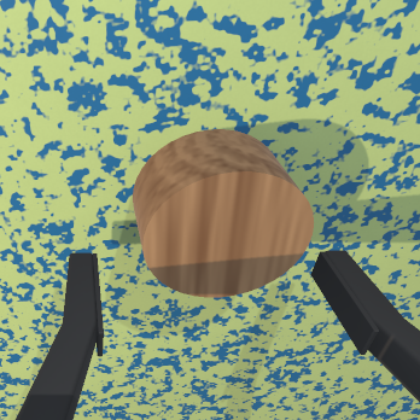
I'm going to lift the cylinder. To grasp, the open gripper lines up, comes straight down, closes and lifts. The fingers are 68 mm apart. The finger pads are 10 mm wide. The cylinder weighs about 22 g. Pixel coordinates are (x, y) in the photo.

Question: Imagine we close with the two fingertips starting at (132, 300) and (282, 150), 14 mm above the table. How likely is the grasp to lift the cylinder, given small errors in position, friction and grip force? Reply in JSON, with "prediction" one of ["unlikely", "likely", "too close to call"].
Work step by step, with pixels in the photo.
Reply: Way in: clear.
The fingers overlap it by 8 mm from their tips.
Width at the pads: 46 mm
Once gripped, the pads press on it head-on.
Weight: about 22 g
Center of mass: (215, 215), 2 mm horizontally from the middle of where it's gripped
The pads can hold that.
Answer: {"prediction": "likely"}
